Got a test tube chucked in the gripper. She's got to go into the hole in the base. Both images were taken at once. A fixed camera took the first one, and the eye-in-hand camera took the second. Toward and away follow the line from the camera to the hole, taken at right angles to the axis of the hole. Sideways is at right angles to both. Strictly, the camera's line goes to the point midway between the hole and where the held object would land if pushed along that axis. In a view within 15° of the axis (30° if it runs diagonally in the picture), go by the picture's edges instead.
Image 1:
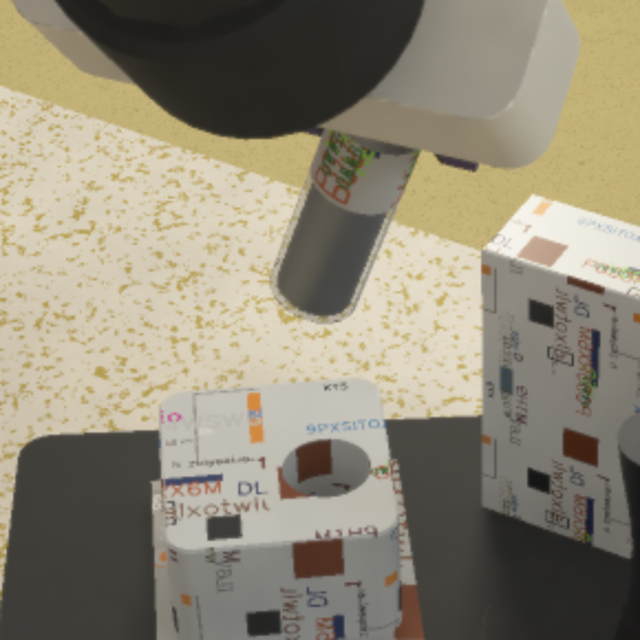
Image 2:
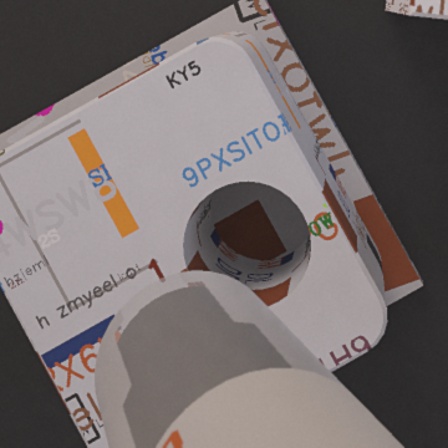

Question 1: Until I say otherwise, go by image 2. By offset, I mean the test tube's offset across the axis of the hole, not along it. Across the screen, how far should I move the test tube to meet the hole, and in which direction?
1.1 mm to the right
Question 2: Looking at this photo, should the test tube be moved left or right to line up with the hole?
It should be moved right.
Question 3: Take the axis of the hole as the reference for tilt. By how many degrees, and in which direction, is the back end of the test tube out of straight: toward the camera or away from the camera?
10°, toward the camera
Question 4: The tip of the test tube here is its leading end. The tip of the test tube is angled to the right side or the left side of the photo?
It is angled to the left side.
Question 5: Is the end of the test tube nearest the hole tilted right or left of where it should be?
left
